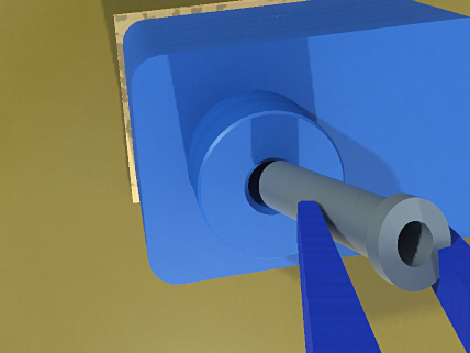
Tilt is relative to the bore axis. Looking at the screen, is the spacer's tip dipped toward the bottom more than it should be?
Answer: Yes
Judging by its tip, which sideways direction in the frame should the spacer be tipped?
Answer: Right
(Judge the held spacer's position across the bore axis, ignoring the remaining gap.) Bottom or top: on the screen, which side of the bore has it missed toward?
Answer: top
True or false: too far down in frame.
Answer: False
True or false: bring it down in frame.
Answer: True
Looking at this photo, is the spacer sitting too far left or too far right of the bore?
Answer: It's sitting too far right.
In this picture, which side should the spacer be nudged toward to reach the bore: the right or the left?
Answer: It should be nudged toward the left.
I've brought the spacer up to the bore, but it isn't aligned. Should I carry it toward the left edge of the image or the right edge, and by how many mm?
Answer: The left edge, 0.7 mm
